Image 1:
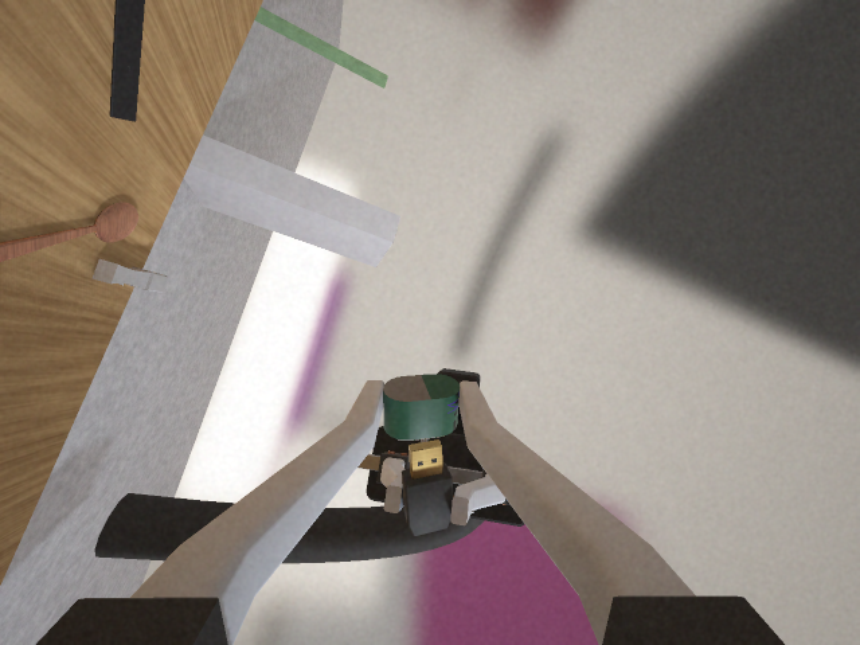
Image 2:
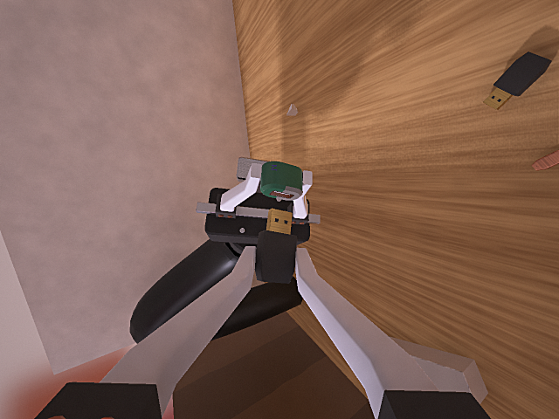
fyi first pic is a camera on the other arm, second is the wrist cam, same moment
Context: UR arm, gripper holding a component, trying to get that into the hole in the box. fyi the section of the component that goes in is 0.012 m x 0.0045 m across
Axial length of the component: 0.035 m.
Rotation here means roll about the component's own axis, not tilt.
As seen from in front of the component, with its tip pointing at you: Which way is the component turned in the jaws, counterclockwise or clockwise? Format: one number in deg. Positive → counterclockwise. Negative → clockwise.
+25
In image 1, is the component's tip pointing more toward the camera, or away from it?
toward
